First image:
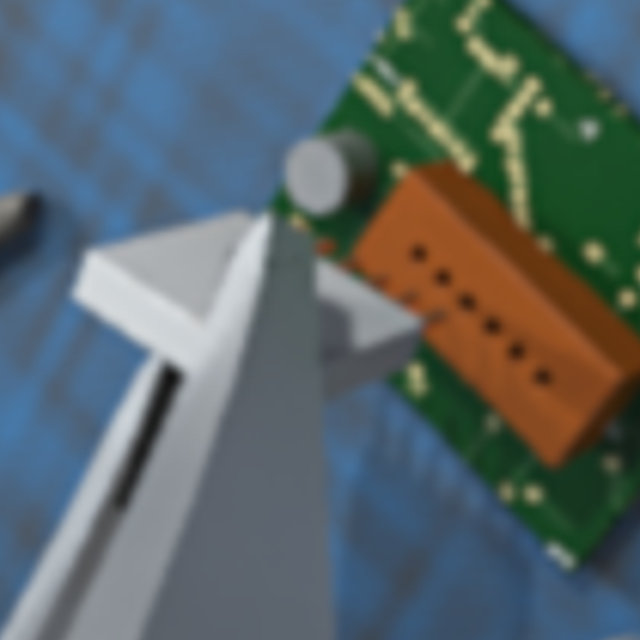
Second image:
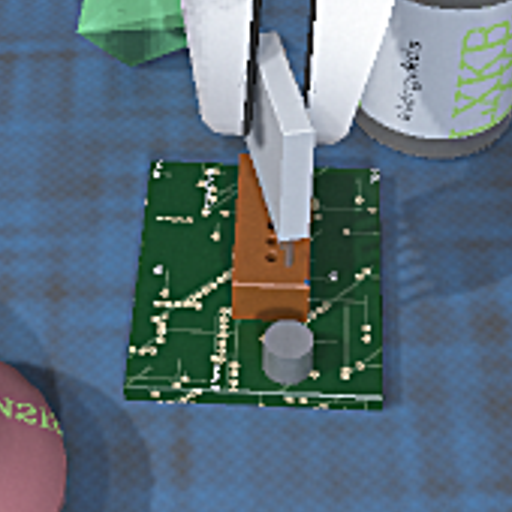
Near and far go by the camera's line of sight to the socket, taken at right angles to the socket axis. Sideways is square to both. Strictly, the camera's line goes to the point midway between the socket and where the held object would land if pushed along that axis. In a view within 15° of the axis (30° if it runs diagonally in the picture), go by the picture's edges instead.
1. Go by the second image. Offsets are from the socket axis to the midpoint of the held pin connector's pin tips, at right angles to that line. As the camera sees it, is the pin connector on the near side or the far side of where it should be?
the near side

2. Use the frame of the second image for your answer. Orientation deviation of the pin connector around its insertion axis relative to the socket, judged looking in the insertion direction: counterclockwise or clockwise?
counterclockwise

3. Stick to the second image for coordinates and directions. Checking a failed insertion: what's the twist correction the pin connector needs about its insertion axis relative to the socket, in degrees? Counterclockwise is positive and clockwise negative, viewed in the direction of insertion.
-15°

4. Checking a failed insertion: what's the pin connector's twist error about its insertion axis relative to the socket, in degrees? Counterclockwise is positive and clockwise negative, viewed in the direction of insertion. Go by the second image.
15°

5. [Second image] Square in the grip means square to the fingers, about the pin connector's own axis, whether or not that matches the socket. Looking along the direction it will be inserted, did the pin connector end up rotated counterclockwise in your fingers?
Yes

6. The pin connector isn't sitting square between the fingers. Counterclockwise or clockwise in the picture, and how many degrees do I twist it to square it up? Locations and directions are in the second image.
Clockwise, 20°
